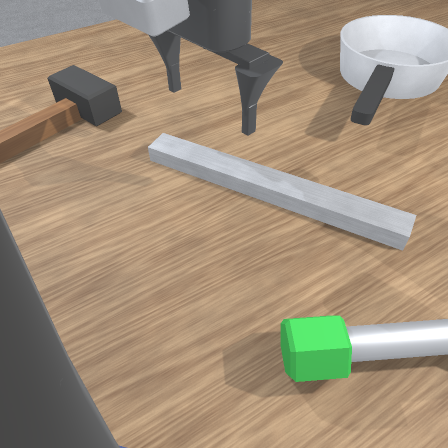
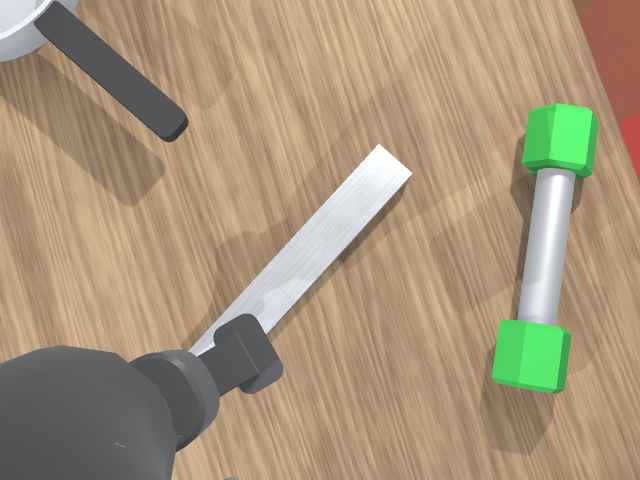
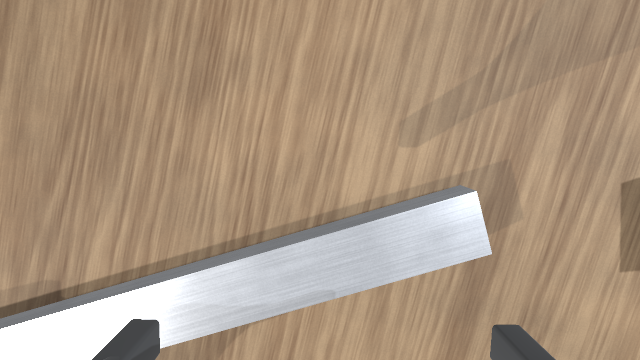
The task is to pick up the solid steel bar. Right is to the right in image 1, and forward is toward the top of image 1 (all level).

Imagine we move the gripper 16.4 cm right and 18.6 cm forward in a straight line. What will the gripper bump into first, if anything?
Nothing
